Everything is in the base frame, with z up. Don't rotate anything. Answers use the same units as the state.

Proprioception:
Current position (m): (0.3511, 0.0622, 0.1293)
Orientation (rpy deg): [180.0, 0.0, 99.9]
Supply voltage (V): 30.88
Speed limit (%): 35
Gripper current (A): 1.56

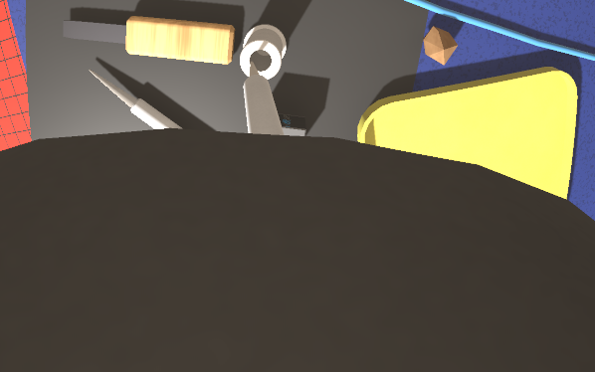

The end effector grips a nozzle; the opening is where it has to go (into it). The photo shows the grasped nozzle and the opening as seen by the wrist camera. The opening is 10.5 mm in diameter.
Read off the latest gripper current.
1.56 A
